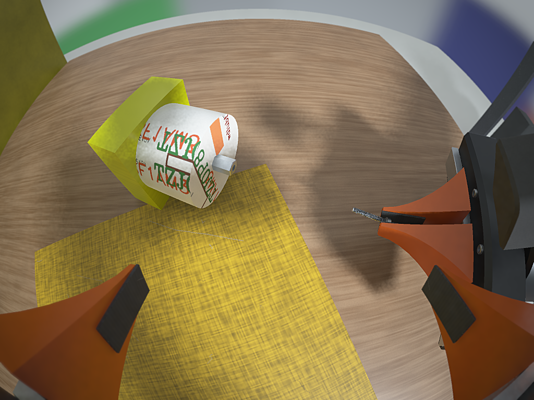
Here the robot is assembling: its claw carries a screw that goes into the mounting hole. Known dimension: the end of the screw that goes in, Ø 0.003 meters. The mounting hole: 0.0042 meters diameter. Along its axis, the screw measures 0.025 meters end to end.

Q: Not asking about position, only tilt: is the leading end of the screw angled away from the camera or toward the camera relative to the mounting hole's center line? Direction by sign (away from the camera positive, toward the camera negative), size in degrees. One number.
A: 0

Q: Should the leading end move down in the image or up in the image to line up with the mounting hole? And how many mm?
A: down, 0.2 mm

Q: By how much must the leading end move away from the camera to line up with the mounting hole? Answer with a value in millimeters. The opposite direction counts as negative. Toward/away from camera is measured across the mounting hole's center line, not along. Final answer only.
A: 0.5

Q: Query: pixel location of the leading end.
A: (352, 209)

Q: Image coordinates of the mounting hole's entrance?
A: (233, 168)

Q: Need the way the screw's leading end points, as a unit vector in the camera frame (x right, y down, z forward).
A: [-0.93, -0.34, 0.13]

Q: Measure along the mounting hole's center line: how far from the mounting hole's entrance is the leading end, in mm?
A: 73.5 mm

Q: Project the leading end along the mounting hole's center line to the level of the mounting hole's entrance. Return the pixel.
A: (233, 167)

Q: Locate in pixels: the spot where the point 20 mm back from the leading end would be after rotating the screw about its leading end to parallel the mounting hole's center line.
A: (382, 220)
